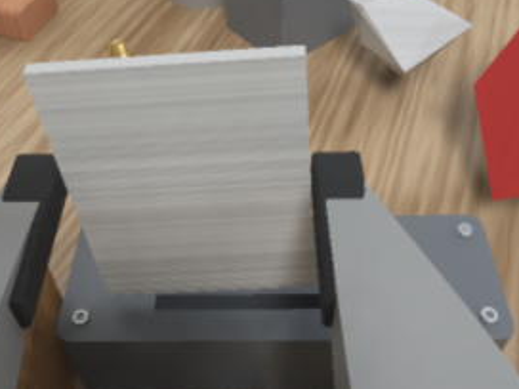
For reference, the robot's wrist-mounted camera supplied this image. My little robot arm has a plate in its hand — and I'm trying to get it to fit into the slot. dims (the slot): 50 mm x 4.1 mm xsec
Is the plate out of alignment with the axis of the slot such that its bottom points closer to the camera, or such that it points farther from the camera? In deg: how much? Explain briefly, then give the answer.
If it were straight, the plate would be seen about 30° from end-on
It's seen about 36° from end-on
Its tail end leans 36 - 30 = 6° farther from the camera, so its bottom points closer to the camera
=> Closer, 6°

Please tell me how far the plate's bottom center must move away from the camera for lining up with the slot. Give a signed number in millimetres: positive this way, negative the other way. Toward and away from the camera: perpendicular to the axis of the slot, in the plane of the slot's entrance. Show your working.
Bottom at (211, 285), slot at (258, 301)
Gap along the axis ≈ 5.5 mm
Pushed straight in, it lands at (212, 297)
Its miss has a component of 7.9 px farther from the camera
Scale that way ≈ 3.77 px/mm
Offset = 7.9 / 3.77 = 2.1 mm
=> -2.1

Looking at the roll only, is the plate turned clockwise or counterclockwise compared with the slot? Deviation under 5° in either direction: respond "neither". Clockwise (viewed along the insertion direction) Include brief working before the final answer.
Across its bottom, its midline runs from (110, 290) to (314, 281)
Matched to the slot, that would run from (110, 290) to (314, 281)
So it's rolled about 0°
=> neither

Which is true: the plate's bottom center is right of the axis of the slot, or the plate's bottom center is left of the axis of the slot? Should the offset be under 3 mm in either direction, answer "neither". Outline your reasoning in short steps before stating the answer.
Bottom at (211, 285), slot at (258, 301)
Gap along the axis ≈ 5.5 mm
Pushed straight in, it lands at (212, 297)
Its miss has a component of 45.2 px left
Scale that way ≈ 4.13 px/mm
Offset = 45.2 / 4.13 = 10.9 mm
=> Left

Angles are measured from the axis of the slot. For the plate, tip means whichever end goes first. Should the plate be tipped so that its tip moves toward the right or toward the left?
Its tip should move toward the left.

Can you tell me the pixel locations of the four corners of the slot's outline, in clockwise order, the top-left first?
(156, 294), (360, 293), (362, 308), (154, 310)

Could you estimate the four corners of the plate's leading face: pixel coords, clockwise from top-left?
(111, 285), (314, 275), (314, 286), (108, 295)

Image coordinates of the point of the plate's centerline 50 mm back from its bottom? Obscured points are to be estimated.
(177, 125)

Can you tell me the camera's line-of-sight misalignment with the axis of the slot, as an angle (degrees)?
29°

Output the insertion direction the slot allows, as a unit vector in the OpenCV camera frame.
[0.01, 0.72, 0.69]

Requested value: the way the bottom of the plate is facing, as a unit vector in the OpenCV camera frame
[0.08, 0.78, 0.62]
